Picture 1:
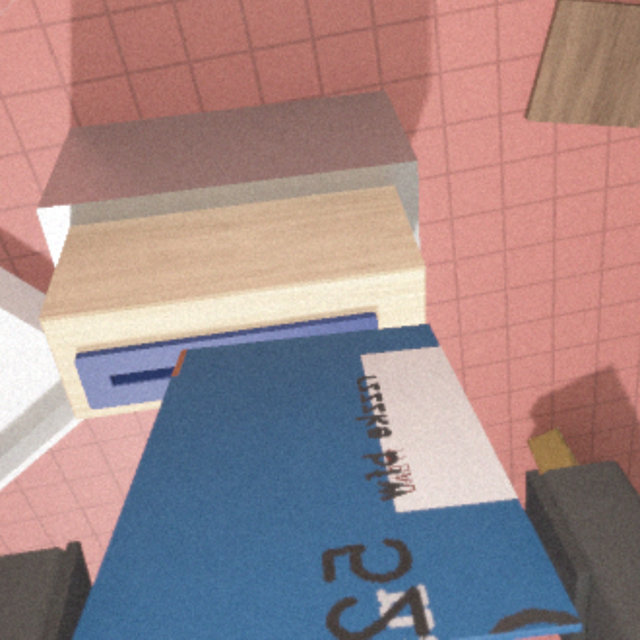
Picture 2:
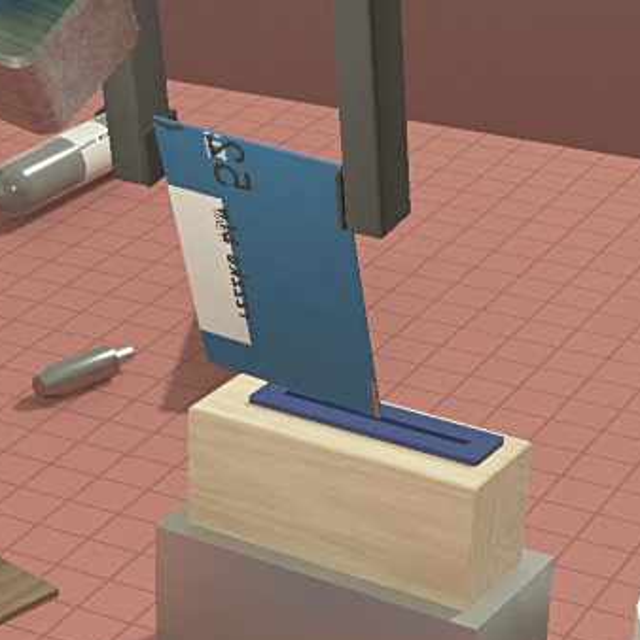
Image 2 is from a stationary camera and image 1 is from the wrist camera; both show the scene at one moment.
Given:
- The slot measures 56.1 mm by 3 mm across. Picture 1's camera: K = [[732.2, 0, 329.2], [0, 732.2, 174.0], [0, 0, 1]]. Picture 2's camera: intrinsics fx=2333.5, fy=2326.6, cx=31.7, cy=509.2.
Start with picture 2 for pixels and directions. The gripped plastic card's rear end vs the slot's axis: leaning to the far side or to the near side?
near side
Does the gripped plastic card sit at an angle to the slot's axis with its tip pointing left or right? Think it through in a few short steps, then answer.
Tip at (293, 389)
50 mm back along its center line: (266, 250)
If it were straight, that would be at (298, 214)
The difference has a component of 29.0 px left
At about 3.94 px/mm, that's 29.0 / 3.94 = 7.4 mm
Its rear end leans asin(7.4 / 50) = 9° that way, so its tip points right
Answer: right
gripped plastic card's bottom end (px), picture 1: (306, 338)
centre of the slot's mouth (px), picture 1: (232, 364)
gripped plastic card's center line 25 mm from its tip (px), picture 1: (308, 389)
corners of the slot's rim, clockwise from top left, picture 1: (110, 376), (350, 342), (351, 351), (113, 385)
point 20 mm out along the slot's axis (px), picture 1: (233, 432)
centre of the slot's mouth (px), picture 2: (373, 416)
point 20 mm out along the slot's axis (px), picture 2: (377, 348)
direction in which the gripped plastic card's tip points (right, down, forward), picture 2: [0.21, 0.66, 0.72]
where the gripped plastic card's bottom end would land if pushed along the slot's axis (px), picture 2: (292, 417)
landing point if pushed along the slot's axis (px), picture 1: (302, 312)
